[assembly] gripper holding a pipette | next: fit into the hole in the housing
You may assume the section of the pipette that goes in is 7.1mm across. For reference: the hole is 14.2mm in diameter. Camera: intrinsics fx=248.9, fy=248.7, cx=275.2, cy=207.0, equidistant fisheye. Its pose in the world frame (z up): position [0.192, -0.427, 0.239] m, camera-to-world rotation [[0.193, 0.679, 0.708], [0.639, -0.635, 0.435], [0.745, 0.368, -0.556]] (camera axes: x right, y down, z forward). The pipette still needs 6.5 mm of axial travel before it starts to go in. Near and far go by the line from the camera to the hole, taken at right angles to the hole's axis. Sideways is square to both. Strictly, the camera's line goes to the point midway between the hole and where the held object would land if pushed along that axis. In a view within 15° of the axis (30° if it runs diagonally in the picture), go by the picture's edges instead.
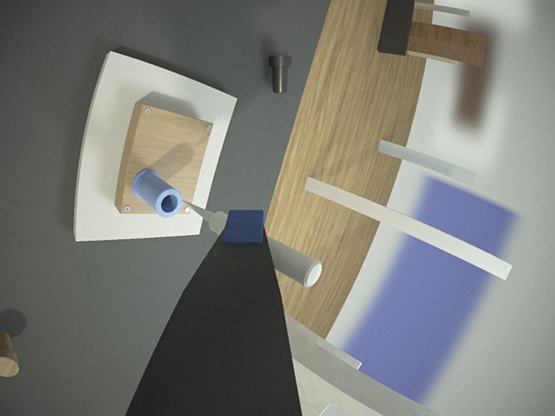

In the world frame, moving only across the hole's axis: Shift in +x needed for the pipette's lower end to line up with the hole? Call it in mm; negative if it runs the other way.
-0.8
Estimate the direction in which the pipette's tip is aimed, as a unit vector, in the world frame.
[0.10, -0.01, -0.99]
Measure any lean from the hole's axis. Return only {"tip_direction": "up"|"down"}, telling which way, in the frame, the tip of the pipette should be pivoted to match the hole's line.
{"tip_direction": "up"}
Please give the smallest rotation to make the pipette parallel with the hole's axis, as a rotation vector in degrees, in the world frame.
[1, 6, 0]
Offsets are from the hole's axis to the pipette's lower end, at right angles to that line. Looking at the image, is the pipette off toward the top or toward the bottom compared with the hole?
It's off toward the top of the image.
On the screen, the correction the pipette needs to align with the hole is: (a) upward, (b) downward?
(b) downward
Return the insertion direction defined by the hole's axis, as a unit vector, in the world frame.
[0.00, 0.00, -1.00]
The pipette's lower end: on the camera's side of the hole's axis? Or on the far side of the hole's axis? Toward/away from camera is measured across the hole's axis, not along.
Far side
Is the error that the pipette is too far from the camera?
Yes
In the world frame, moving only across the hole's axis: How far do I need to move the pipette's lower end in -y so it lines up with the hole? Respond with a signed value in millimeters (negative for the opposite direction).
8.1
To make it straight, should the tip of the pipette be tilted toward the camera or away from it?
The tip should be tilted 5.4° toward the camera.
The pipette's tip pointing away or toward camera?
away
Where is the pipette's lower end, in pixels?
(182, 200)
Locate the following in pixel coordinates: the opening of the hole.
(169, 203)
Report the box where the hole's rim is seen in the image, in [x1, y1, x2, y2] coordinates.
[160, 194, 177, 212]
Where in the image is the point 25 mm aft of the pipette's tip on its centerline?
(200, 211)
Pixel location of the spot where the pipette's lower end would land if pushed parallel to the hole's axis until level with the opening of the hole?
(178, 197)
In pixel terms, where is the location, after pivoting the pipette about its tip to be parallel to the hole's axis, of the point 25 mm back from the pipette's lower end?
(201, 214)
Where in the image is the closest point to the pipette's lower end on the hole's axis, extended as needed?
(173, 207)
